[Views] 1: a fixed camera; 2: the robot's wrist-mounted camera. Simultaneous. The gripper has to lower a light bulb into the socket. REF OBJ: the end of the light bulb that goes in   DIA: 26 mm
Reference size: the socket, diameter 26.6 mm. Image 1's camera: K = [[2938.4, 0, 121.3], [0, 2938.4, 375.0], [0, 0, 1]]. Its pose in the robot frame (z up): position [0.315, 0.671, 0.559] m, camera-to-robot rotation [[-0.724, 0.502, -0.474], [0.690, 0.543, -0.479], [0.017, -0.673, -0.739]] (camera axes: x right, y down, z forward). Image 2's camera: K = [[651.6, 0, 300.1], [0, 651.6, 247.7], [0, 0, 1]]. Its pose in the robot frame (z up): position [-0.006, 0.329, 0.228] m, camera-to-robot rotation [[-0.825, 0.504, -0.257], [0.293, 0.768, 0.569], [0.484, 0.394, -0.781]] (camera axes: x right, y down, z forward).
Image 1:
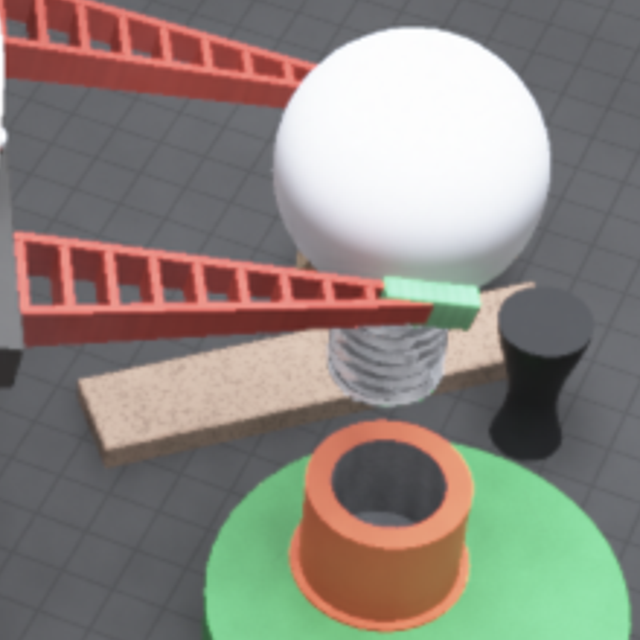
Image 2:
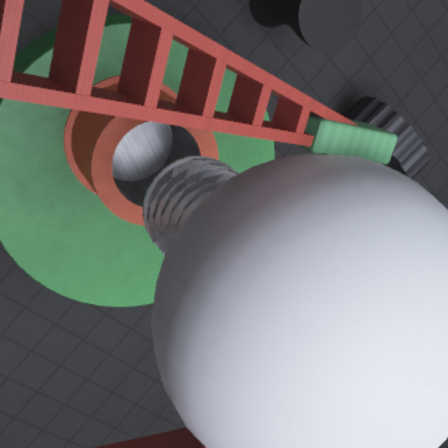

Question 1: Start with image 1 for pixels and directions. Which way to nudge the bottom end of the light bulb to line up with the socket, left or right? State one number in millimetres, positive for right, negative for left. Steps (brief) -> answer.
Leading end at (384, 367), socket at (389, 483)
Gap along the axis ≈ 38.0 mm
Pushed straight in, it lands at (370, 480)
Its miss has a component of 18.8 px left
Scale that way ≈ 4.42 px/mm
Offset = 18.8 / 4.42 = 4.3 mm
Final answer: 4.3

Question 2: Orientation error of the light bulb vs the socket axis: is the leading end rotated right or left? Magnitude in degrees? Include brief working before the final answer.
Leading end at (384, 367)
50 mm back along its center line: (406, 199)
If it were straight, that would be at (404, 203)
The difference has a component of 1.8 px right
At about 4.9 px/mm, that's 1.8 / 4.9 = 0.4 mm
Its back end leans asin(0.4 / 50) = 0° that way
Final answer: 0°

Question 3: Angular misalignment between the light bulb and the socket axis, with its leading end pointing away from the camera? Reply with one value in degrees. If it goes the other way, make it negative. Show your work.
If it were straight, the light bulb would be seen about 43° from end-on
It's seen about 44° from end-on
Its back end leans 44 - 43 = 1° away from the camera, so its leading end points toward the camera
Final answer: -1
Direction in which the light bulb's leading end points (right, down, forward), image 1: [-0.03, 0.69, 0.73]
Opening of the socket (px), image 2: (158, 165)
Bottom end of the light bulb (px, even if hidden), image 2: (192, 205)
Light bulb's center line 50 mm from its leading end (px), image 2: (294, 295)
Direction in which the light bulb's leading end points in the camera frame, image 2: [-0.50, -0.38, 0.78]
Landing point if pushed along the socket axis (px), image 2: (145, 159)
